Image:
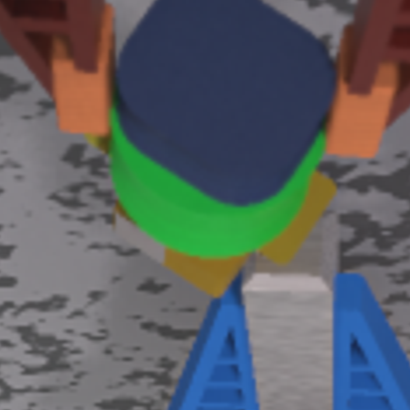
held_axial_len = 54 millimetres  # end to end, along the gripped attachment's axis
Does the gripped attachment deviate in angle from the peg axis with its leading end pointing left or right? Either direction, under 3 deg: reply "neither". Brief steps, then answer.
Leading end at (200,214)
50 mm back along its center line: (224,87)
If it were straight, that would be at (164,27)
The difference has a component of 51.8 px right
At about 8.73 px/mm, that's 51.8 / 8.73 = 5.9 mm
Its rear end leans asin(5.9 / 50) = 7° that way, so its leading end points left
Answer: Left

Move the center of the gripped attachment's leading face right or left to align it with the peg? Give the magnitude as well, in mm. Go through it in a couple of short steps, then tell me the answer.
Leading end at (200,214), peg at (289,245)
Gap along the axis ≈ 2.3 mm
Pushed straight on, it lands at (201,221)
Its miss has a component of 84.8 px left
Scale that way ≈ 6.85 px/mm
Offset = 84.8 / 6.85 = 12.4 mm
Answer: 12.4 mm right

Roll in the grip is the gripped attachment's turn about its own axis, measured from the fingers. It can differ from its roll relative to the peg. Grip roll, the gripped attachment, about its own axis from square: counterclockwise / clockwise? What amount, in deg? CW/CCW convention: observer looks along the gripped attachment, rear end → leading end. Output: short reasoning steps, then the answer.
Across its leading end, its midline runs from (146,180) to (253,249)
Square in the fingers, that would run from (136,208) to (263,220)
So it's rolled about 28° clockwise
Answer: 28 deg clockwise

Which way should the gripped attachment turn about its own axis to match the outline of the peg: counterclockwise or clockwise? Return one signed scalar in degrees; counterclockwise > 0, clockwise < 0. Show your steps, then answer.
Across its leading end, its midline runs from (146,180) to (253,249)
Matched to the peg, that would run from (136,208) to (264,220)
So it's rolled about 28° clockwise
Answer: 28

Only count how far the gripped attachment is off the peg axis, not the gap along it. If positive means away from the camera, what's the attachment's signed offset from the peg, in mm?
+5.7 mm

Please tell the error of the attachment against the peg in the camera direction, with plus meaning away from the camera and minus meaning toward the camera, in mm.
+5.7 mm

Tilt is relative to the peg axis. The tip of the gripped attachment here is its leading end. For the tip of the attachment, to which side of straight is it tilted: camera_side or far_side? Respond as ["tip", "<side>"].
["tip", "far_side"]

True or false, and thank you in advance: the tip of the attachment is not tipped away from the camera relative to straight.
False
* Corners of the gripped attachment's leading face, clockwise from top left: (181,129), (288,197), (218,301), (110,231)
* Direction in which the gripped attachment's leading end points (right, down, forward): [0.00, 0.14, 0.99]
